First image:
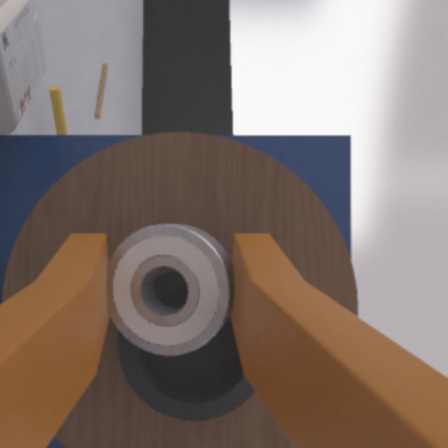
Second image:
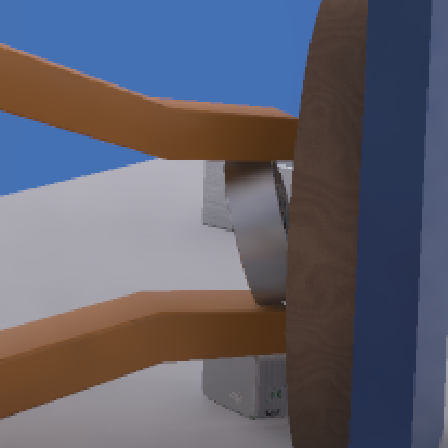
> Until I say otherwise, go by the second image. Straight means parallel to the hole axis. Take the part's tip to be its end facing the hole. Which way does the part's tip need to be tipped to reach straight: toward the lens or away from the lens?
Toward the lens, by 3°.

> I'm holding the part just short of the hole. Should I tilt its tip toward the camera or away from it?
Toward the camera.

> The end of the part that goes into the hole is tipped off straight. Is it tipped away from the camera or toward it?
away

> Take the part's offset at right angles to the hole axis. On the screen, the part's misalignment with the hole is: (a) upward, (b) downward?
(b) downward

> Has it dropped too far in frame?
Yes

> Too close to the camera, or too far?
Too far.

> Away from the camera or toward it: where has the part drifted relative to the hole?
Away from it

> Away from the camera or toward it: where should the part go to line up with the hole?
Toward it

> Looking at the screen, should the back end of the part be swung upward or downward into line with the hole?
upward
